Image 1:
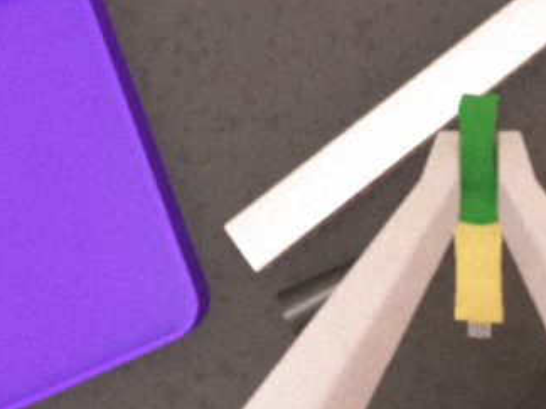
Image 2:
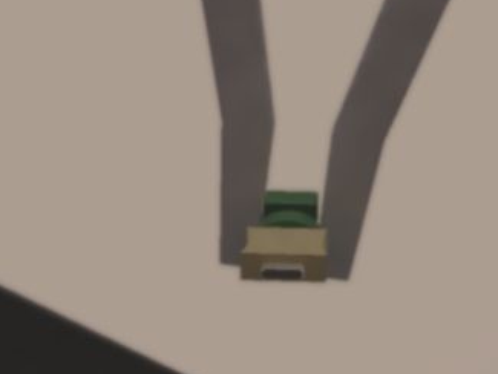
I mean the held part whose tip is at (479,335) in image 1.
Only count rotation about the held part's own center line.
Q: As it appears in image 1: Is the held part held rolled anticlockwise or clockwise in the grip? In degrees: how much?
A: 6° clockwise
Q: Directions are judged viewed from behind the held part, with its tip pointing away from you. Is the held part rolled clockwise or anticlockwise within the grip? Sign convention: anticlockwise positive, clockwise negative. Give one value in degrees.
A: -6
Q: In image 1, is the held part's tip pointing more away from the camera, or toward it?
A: away
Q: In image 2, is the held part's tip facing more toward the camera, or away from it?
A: toward
